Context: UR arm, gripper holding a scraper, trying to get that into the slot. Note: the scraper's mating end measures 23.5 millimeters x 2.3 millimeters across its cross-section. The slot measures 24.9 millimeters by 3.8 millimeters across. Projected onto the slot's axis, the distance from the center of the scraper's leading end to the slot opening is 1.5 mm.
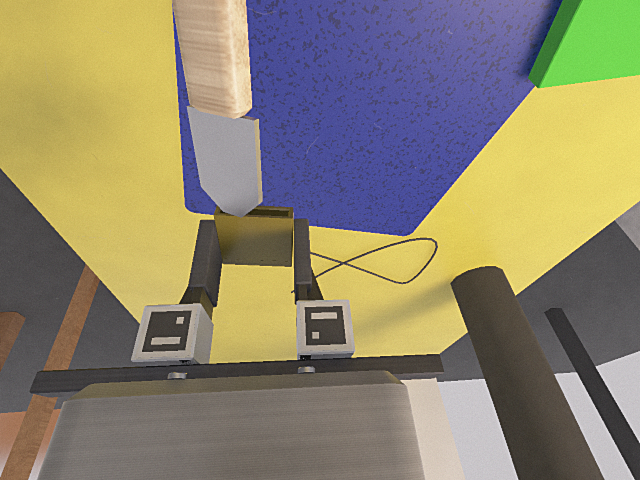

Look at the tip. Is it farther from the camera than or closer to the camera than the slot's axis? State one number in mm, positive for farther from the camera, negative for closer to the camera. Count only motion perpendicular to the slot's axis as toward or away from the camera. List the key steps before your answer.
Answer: Tip at (233, 213), slot at (254, 211)
Gap along the axis ≈ 1.5 mm
Pushed straight in, it lands at (233, 217)
Its miss has a component of 4.5 px closer to the camera
Scale that way ≈ 1.65 px/mm
Offset = 4.5 / 1.65 = 2.7 mm
Answer: -2.7

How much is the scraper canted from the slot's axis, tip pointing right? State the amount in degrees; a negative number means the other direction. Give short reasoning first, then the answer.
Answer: Tip at (233, 213)
50 mm back along its center line: (214, 49)
If it were straight, that would be at (211, 52)
The difference has a component of 3.2 px right
At about 4.1 px/mm, that's 3.2 / 4.1 = 0.8 mm
Its rear end leans asin(0.8 / 50) = 1° that way, so its tip points left
Answer: -1

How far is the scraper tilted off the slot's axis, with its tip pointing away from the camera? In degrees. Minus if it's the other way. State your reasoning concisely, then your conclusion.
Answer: Tip at (233, 213)
50 mm back along its center line: (214, 49)
If it were straight, that would be at (211, 52)
The difference has a component of 3.1 px farther from the camera
At about 0.88 px/mm, that's 3.1 / 0.88 = 3.5 mm
Its rear end leans asin(3.5 / 50) = 4° that way, so its tip points closer to the camera
Answer: -4

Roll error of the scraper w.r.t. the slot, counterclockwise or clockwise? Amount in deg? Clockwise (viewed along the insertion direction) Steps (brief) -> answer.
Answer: Across its tip, its midline runs from (224, 211) to (242, 216)
Matched to the slot, that would run from (222, 213) to (244, 214)
So it's rolled about 25° clockwise
Answer: 25° clockwise
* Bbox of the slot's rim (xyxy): [219, 206, 288, 215]
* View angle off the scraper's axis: 58°
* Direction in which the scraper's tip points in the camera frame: [-0.06, 0.79, 0.60]
